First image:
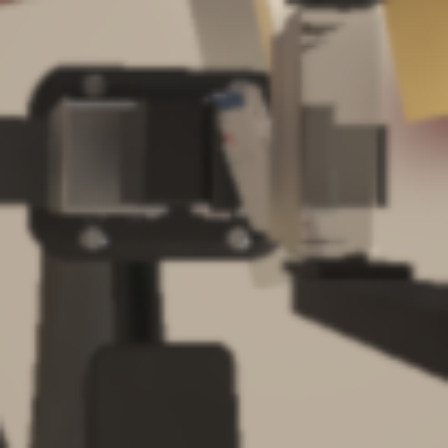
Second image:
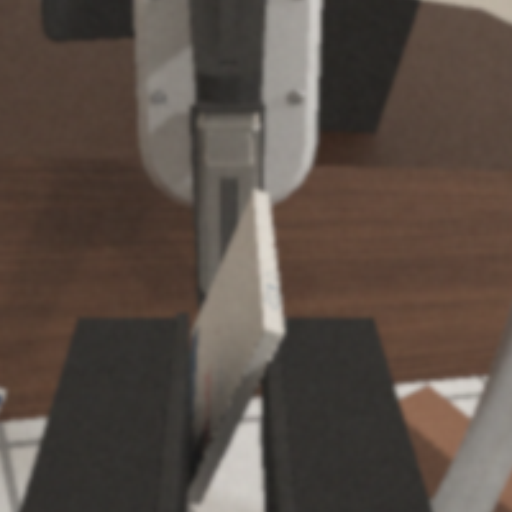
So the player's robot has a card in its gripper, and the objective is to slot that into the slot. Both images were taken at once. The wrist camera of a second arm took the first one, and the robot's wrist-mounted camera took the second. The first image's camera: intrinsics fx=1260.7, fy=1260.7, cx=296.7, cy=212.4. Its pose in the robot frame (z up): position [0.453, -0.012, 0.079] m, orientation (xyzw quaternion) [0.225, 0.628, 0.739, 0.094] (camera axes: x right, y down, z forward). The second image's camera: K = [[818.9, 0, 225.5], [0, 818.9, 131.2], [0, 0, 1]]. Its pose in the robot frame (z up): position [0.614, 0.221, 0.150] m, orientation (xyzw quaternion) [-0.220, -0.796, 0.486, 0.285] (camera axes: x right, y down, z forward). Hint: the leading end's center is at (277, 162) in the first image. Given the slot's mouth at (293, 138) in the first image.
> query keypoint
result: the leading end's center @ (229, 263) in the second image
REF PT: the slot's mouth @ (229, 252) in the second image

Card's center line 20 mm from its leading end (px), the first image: (249, 162)
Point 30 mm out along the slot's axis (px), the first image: (248, 145)
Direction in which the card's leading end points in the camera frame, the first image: [0.25, 0.04, -0.97]
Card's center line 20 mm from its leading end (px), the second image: (230, 351)
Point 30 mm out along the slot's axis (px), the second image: (230, 375)
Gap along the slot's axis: 0.92 cm
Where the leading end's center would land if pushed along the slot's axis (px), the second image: (229, 233)
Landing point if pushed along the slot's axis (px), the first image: (292, 161)
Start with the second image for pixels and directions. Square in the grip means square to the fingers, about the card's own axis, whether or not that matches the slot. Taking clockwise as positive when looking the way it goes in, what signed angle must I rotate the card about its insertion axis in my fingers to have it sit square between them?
-21°
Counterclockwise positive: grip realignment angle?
+21°
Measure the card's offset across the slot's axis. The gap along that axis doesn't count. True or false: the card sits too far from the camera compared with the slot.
False
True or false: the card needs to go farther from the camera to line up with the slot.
True
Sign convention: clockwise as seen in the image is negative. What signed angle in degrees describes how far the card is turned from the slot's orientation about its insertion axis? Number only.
-21
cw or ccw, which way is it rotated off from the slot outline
cw
